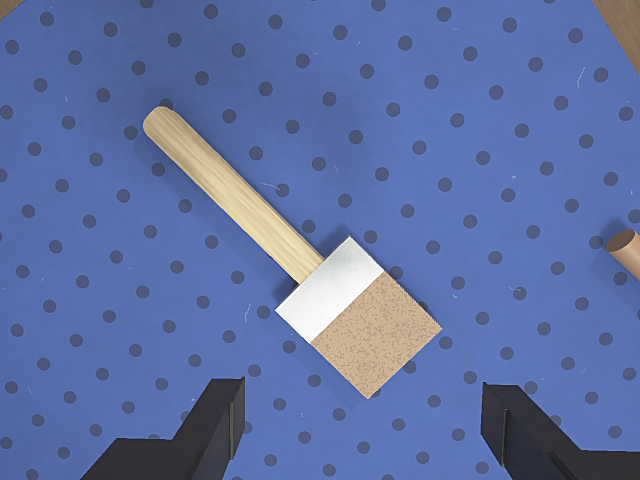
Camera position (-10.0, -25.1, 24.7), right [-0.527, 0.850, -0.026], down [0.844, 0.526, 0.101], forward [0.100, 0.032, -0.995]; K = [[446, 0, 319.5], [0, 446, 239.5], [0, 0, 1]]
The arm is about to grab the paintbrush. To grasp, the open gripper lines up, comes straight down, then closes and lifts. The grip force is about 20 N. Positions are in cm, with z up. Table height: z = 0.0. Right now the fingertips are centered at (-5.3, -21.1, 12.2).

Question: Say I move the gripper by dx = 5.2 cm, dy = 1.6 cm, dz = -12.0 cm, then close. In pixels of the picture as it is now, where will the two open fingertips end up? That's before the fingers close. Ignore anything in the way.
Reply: (262, 393) and (383, 395)

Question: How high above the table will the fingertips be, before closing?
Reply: 0.2 cm

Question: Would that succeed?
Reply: No.
